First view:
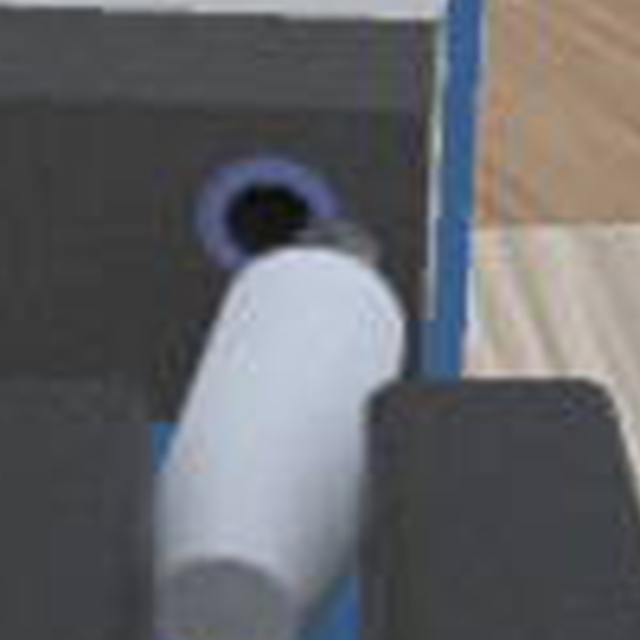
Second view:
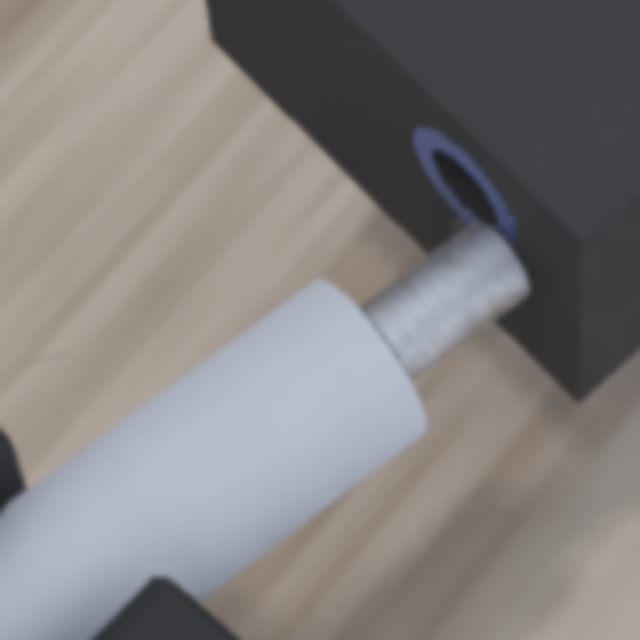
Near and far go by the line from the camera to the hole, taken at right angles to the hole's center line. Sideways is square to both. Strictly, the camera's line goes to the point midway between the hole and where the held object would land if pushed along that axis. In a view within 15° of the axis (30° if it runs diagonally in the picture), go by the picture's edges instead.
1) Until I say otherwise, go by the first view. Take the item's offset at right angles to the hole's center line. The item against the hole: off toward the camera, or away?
away
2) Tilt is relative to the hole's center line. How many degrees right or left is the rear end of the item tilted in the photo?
4° left.
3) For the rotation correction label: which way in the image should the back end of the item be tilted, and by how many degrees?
Right, 4°
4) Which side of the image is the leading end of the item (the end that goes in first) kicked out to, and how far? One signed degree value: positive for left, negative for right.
-4°
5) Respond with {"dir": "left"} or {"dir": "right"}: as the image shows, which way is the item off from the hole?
{"dir": "right"}
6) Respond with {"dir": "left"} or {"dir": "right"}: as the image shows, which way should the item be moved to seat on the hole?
{"dir": "left"}
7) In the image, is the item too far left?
No
